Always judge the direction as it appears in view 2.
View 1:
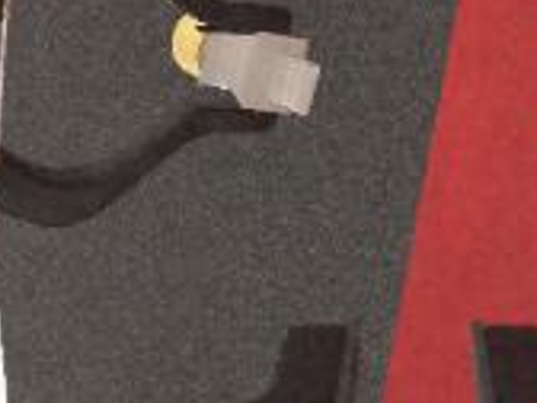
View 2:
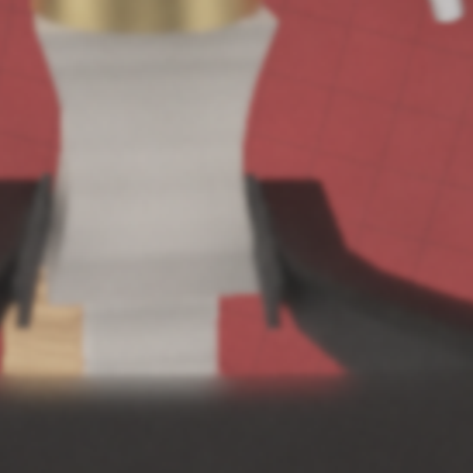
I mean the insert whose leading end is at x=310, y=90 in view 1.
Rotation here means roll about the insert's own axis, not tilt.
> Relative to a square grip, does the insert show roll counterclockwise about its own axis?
Yes
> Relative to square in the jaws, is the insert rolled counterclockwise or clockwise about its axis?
Counterclockwise
